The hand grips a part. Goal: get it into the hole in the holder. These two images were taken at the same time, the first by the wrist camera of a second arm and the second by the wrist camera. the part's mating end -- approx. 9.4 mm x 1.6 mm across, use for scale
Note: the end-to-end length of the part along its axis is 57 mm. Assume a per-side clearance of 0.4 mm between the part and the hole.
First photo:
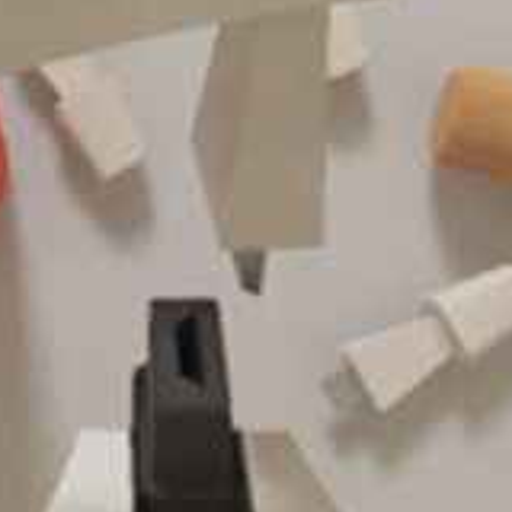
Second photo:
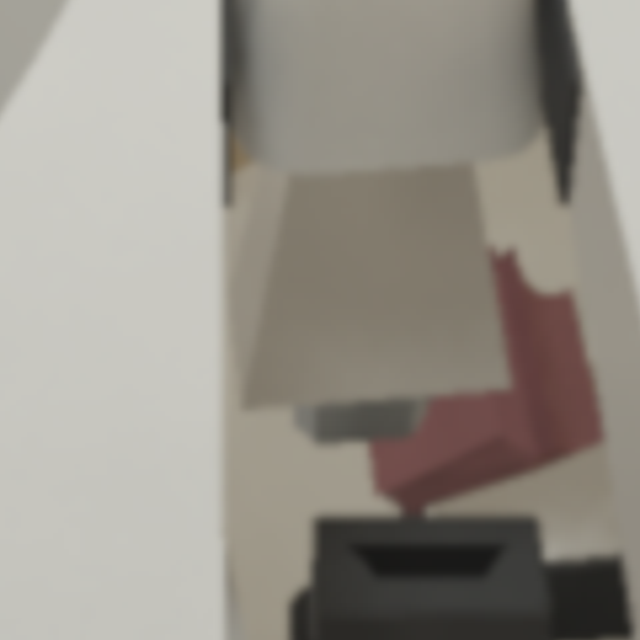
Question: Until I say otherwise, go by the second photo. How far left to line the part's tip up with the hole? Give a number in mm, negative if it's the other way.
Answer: -5

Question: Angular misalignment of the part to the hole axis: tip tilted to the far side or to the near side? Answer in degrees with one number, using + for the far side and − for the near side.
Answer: -2

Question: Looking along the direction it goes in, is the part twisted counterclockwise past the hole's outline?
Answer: Yes.

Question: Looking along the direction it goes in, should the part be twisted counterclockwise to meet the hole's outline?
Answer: No.

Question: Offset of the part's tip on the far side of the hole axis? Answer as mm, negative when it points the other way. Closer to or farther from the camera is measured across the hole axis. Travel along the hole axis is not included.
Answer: +5
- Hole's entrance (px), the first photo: x=188, y=348
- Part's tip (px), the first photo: x=242, y=267
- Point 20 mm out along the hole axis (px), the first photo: x=199, y=183
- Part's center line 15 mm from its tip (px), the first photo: x=259, y=140
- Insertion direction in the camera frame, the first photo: [0.00, 0.82, 0.58]
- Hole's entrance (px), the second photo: x=430, y=561
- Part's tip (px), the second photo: x=361, y=432
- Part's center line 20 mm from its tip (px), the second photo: x=370, y=228
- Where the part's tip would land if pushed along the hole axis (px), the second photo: x=359, y=490
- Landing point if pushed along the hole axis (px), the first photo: x=238, y=317

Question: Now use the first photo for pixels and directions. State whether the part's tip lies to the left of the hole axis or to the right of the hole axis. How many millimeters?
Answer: 5 mm right

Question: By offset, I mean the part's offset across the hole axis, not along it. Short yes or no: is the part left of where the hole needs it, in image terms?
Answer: No
